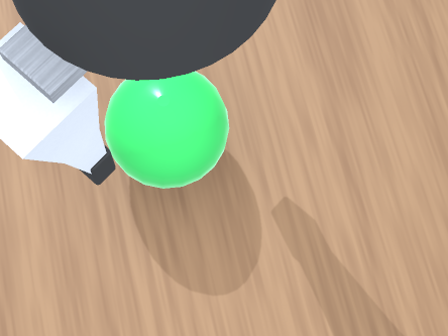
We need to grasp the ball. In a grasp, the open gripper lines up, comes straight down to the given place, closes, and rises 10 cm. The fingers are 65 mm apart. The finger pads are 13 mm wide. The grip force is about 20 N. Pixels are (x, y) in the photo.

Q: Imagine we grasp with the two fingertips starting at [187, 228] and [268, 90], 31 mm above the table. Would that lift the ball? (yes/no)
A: no
